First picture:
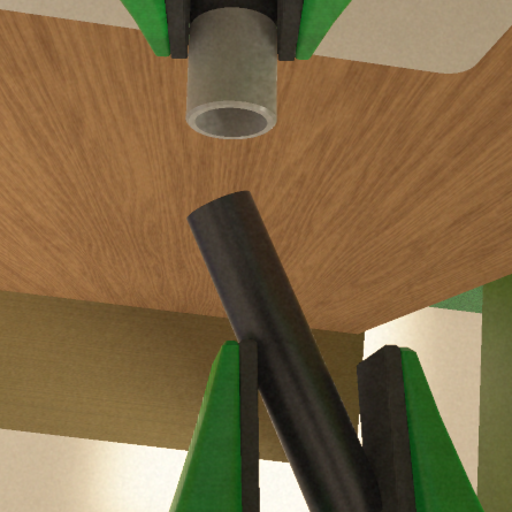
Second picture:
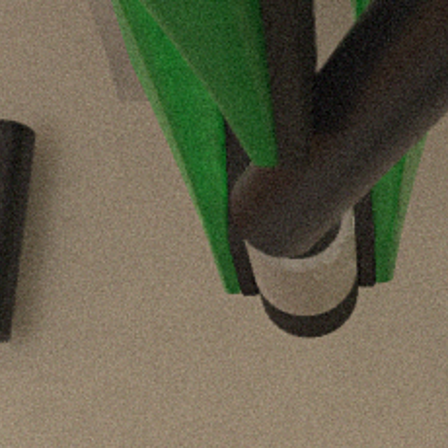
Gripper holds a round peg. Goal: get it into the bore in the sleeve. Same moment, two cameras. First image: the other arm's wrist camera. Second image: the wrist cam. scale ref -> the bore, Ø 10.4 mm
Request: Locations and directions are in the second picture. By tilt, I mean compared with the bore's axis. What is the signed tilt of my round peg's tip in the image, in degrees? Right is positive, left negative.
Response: -24°

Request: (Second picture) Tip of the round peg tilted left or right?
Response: Left

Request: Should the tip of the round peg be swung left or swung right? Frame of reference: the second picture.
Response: It should be swung right.

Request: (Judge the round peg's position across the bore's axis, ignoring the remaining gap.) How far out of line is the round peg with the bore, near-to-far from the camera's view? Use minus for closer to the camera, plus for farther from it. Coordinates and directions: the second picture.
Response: -4.3 mm

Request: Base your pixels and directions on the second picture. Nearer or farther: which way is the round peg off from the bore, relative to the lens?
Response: Nearer

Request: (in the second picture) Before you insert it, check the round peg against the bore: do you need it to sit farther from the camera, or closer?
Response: Farther

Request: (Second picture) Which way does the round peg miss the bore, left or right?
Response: left

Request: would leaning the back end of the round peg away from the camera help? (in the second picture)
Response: yes

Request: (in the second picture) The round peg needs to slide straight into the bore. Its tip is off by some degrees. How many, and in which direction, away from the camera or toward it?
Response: 7 degrees, away from the camera.
